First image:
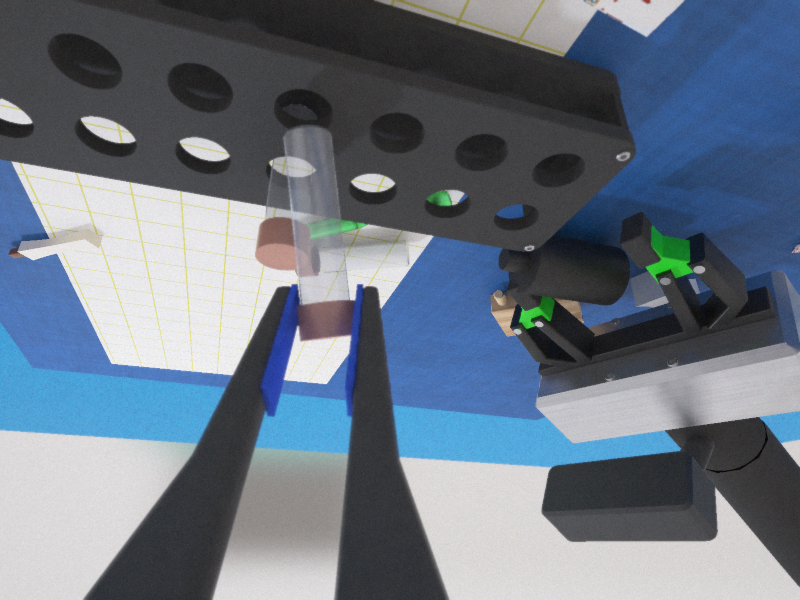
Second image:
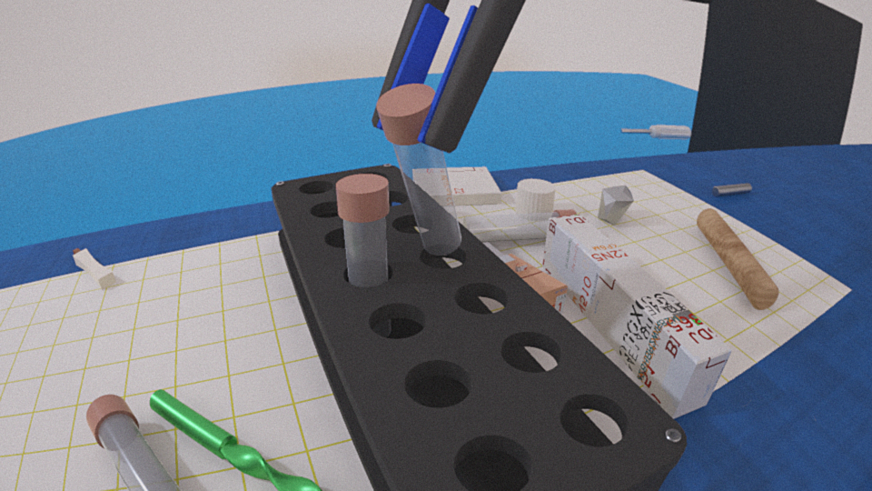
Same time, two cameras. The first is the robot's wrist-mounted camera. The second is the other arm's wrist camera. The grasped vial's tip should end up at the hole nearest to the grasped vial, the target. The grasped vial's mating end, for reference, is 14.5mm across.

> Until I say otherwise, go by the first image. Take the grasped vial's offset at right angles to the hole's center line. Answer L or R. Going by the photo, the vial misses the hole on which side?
R
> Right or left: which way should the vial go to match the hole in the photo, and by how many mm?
Left, 2 mm
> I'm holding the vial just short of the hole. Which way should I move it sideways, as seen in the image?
Left.
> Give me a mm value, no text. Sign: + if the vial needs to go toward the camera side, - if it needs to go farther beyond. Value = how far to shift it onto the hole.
1
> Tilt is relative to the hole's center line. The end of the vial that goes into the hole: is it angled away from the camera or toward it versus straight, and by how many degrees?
Toward the camera, 19°
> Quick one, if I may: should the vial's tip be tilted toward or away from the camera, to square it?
Away
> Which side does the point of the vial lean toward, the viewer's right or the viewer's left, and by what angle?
The viewer's left, 12°
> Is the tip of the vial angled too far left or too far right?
Too far left
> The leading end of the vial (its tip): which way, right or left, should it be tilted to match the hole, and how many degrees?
Right, 12°
